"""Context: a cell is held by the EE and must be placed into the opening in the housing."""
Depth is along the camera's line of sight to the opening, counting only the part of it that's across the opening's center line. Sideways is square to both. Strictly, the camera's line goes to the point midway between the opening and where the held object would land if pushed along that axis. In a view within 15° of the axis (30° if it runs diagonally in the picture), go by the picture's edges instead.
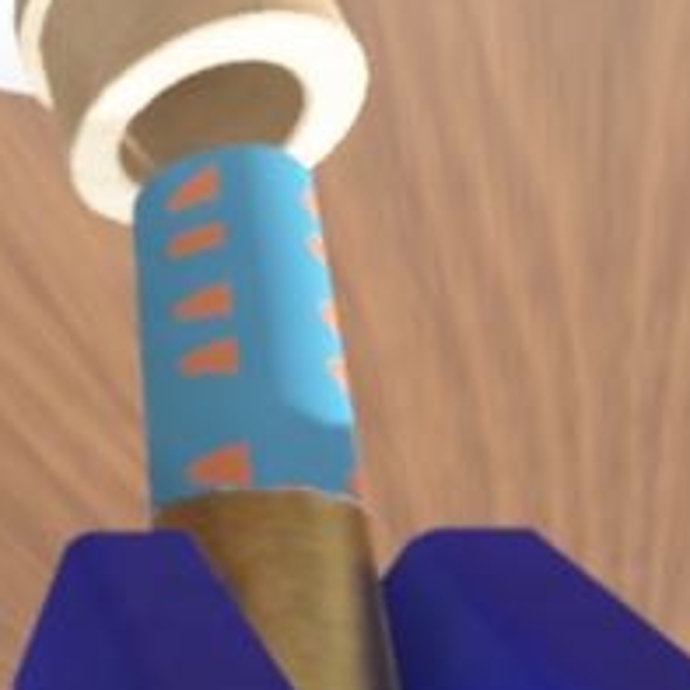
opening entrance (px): (209, 134)
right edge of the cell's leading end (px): (309, 170)
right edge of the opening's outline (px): (305, 92)
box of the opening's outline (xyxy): [119, 62, 306, 196]
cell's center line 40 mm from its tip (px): (263, 610)
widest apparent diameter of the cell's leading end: 183 px
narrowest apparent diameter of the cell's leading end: 95 px
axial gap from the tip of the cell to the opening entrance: 5 mm
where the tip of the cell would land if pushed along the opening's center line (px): (204, 163)
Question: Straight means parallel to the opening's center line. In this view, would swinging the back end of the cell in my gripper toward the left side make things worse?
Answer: Yes
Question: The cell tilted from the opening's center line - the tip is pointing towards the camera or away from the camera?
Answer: towards
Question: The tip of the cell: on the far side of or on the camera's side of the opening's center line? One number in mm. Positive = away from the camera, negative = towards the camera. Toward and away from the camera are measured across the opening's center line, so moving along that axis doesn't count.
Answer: 3
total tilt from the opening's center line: 9.6°
